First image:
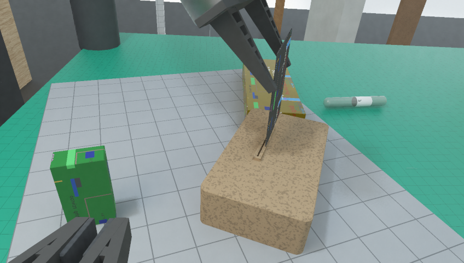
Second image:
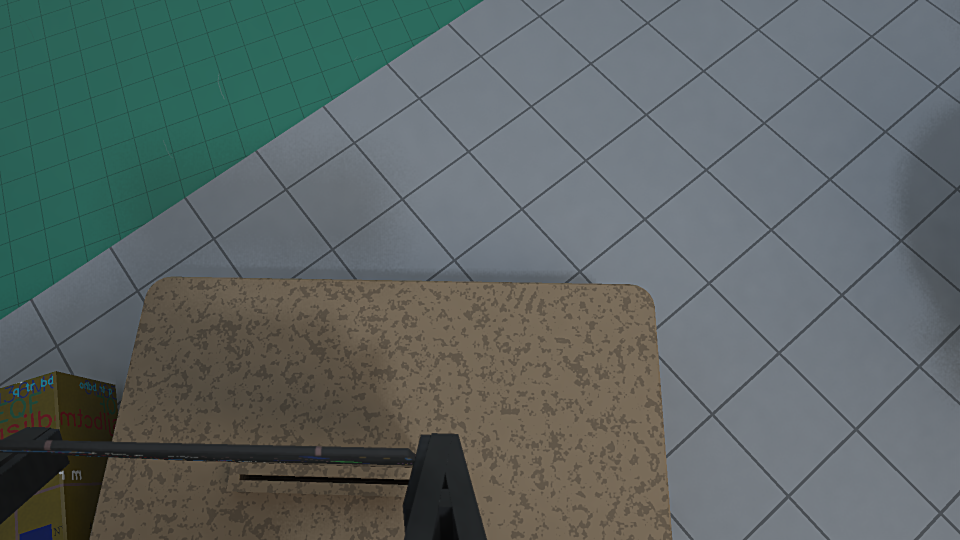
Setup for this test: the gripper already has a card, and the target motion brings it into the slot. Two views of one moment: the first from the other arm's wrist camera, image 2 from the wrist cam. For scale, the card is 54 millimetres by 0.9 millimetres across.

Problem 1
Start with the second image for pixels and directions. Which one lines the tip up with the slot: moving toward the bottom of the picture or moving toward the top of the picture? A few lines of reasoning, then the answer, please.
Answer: Tip at (310, 461), slot at (345, 480)
Gap along the axis ≈ 9.7 mm
Pushed straight in, it lands at (322, 462)
Its miss has a component of 18.0 px toward the top of the picture
Scale that way ≈ 4.19 px/mm
Offset = 18.0 / 4.19 = 4.3 mm
Final answer: down
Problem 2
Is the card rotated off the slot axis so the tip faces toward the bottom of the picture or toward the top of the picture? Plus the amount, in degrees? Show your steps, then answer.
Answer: Tip at (310, 461)
50 mm back along its center line: (246, 456)
If it were straight, that would be at (212, 455)
The difference has a component of 0.4 px toward the bottom of the picture
At about 6.73 px/mm, that's 0.4 / 6.73 = 0.1 mm
Its tail end leans asin(0.1 / 50) = 0° that way
Final answer: 0 degrees
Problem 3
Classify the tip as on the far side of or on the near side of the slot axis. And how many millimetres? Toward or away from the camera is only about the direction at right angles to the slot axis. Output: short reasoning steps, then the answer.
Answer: The second image: tip at (310, 461), slot at (345, 480)
The first image: tip at (272, 129), slot at (265, 140)
Let g be the gap along the axis, d the offset away from the second image's camera, and s the offset downward in the second image
s ≈ -4.3 mm
In the second image it looks 8.3 mm out along the axis: 0.25 g + 0.97 d + 0.05 s = 8.3
In the first image it looks 11.2 mm out along the axis: 0.84 g + 0.54 d + 0.08 s = 11.2
Solving: g = 9.7 mm, d = 6.3 mm
Final answer: far side, 6.3 mm
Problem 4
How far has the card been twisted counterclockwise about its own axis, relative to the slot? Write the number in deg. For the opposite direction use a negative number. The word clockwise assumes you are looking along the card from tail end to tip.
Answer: +1
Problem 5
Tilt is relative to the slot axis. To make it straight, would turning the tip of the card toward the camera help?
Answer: Yes
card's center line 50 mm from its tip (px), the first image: (279, 81)
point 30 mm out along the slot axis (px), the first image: (269, 112)
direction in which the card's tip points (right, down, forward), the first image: [-0.03, 0.79, 0.62]
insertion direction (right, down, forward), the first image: [-0.07, 0.84, 0.53]
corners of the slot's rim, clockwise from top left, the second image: (244, 474), (448, 480), (448, 486), (243, 480)
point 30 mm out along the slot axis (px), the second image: (308, 482)
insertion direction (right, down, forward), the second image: [0.03, 0.33, 0.94]
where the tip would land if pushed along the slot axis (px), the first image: (271, 137)
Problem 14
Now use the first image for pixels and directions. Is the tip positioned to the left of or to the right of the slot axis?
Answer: right
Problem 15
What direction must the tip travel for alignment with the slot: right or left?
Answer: left
